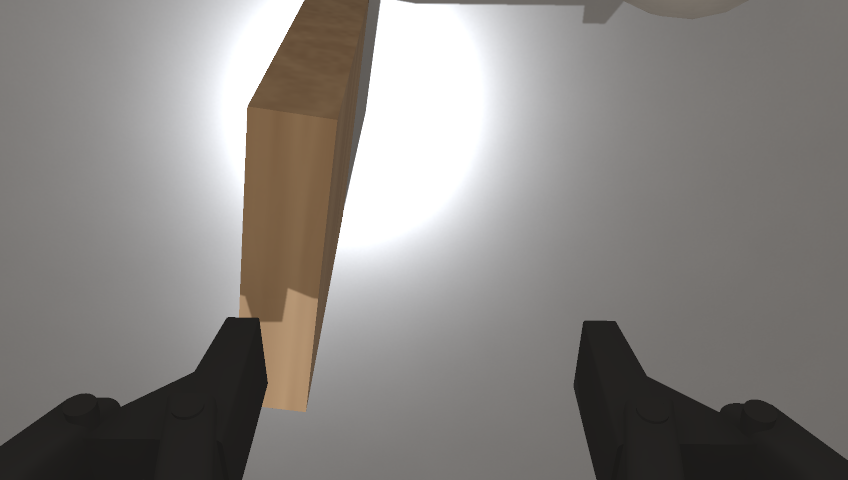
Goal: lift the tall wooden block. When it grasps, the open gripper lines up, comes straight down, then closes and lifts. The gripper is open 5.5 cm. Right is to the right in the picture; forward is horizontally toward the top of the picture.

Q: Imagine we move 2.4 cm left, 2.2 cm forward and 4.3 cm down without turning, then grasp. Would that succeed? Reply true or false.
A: true
